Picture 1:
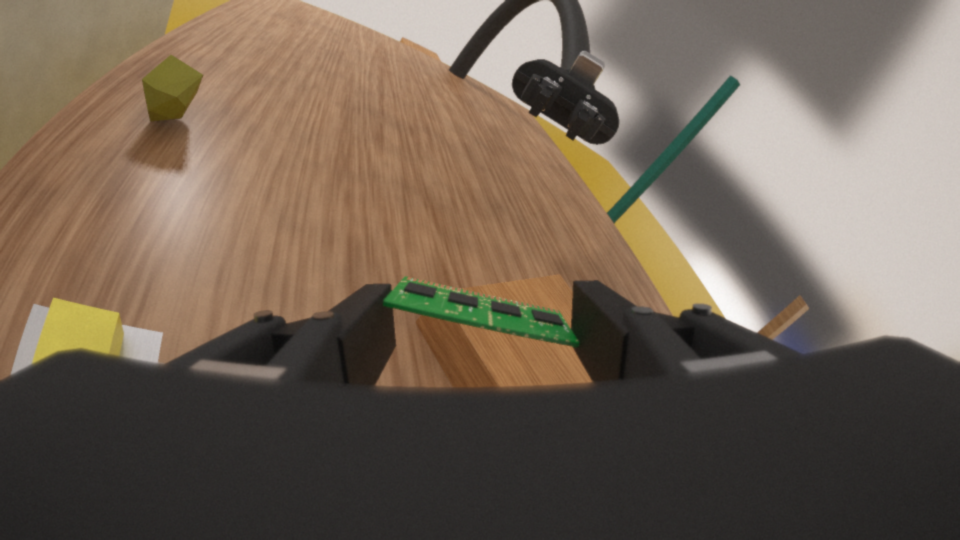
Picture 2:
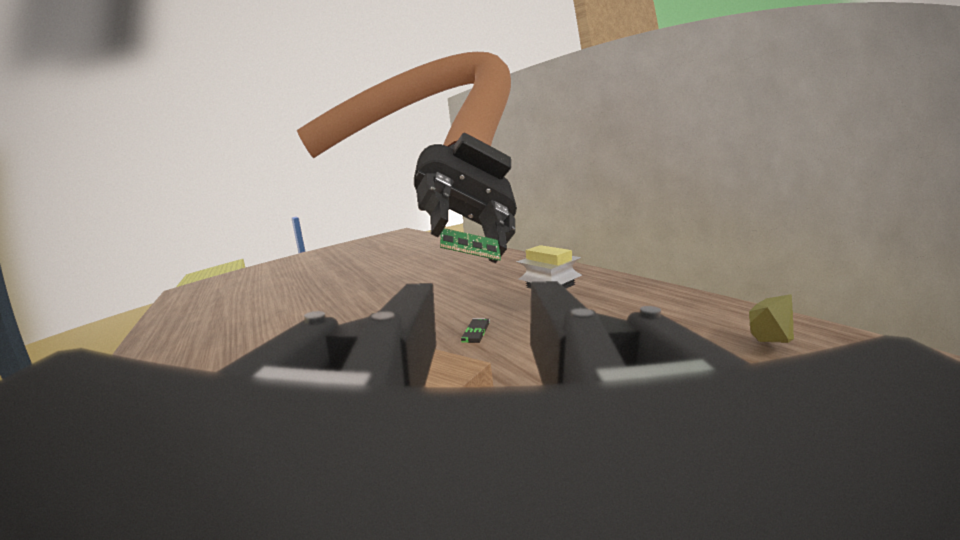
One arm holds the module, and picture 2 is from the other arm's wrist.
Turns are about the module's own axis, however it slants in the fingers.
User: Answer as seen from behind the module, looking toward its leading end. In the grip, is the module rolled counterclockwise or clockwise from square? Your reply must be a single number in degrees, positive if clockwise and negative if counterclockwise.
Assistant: 13.9
